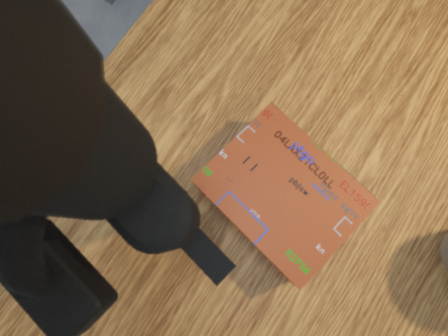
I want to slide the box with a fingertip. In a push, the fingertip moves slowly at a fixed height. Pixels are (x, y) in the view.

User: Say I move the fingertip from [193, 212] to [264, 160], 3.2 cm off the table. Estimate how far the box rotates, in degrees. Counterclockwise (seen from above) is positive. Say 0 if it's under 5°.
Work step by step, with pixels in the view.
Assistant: In the view, it goes mostly right.
The center of mass is at [280, 194].
The push's line passes above the center of mass.
Pushing right, above the center of mass, turns it clockwise.
Answer: -31
